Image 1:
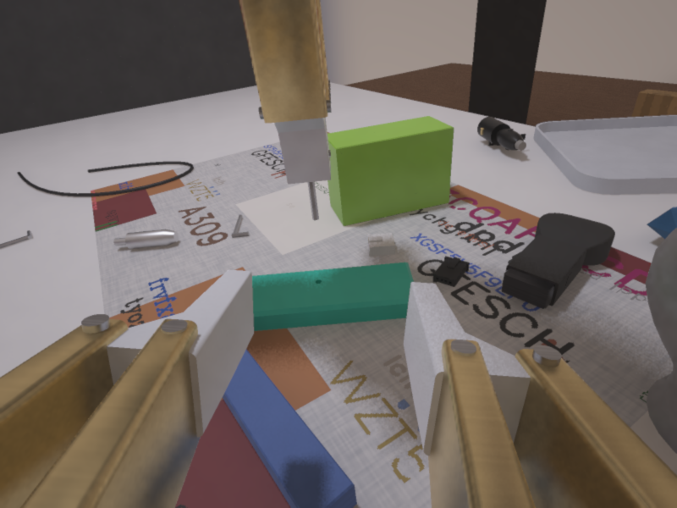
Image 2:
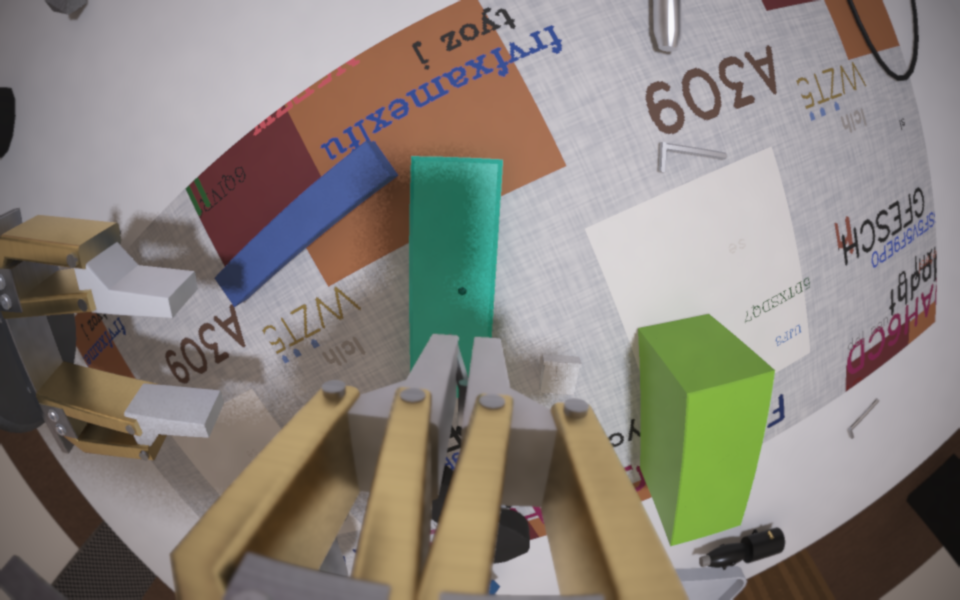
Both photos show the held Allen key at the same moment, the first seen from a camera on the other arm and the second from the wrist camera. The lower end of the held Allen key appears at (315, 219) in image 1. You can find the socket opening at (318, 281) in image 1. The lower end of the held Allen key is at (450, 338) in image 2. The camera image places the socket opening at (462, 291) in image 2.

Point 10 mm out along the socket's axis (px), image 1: (316, 266)
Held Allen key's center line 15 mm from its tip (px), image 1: (311, 189)
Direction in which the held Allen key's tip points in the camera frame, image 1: [0.10, 0.93, 0.34]
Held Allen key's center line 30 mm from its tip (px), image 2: (464, 386)
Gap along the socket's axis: 38.1 mm
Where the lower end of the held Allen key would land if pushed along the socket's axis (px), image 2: (461, 299)
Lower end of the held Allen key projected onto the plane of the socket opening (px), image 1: (324, 281)

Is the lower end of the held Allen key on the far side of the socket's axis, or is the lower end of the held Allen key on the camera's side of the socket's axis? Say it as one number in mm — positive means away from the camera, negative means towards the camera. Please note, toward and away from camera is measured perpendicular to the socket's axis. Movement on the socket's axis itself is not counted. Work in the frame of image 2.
3.3

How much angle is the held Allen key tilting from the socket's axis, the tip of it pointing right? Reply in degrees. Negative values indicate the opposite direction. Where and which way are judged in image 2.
-12

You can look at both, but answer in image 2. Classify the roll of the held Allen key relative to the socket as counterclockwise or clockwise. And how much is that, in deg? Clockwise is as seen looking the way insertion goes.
Can't tell exactly from this view: probably between 26° clockwise and 4° counterclockwise. I'd look again from closer, or from another side.

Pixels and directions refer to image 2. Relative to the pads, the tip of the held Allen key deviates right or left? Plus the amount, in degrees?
Left, 13°

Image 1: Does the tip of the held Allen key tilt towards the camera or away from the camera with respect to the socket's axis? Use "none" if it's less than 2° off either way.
Towards

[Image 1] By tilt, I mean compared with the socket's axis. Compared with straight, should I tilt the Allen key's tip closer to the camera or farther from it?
Farther from the camera.
